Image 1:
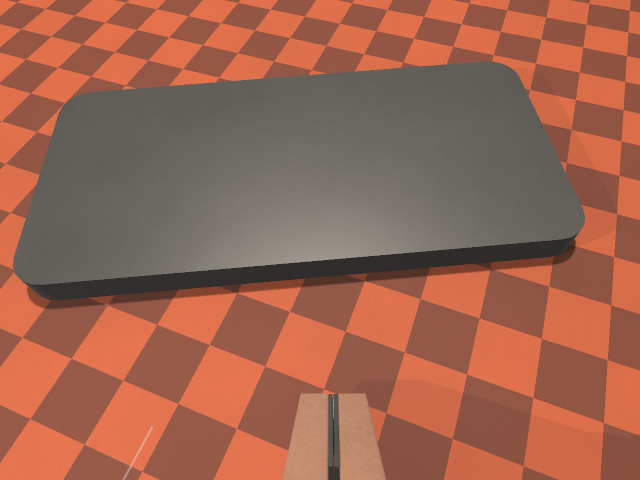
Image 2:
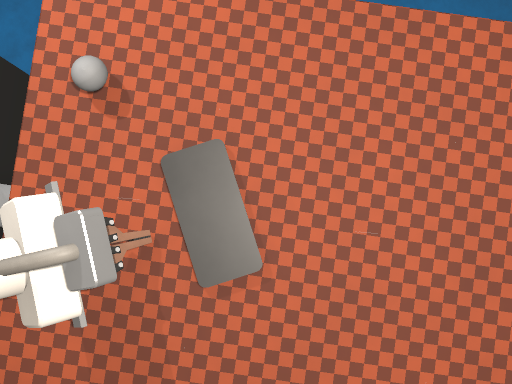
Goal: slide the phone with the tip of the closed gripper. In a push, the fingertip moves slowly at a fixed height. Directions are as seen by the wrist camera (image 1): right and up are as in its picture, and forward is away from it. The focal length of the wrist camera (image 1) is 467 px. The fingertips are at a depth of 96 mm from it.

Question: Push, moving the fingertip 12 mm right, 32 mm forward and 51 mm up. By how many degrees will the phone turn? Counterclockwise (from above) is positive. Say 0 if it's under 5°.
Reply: 18
